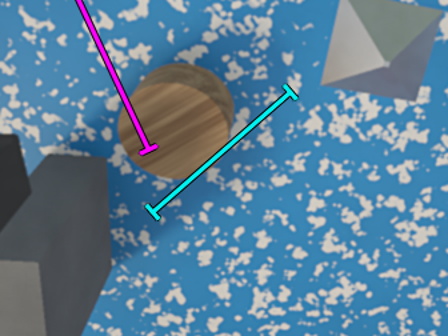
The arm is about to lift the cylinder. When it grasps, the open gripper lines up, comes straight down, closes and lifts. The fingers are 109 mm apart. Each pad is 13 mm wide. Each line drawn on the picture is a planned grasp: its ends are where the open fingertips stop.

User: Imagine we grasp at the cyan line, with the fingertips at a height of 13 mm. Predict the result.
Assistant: It slips out as the fingers close.
